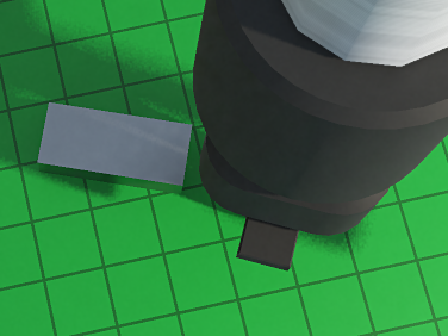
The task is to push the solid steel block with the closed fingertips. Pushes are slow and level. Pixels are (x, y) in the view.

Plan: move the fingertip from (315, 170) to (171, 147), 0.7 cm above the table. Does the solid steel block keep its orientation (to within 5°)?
Yes.
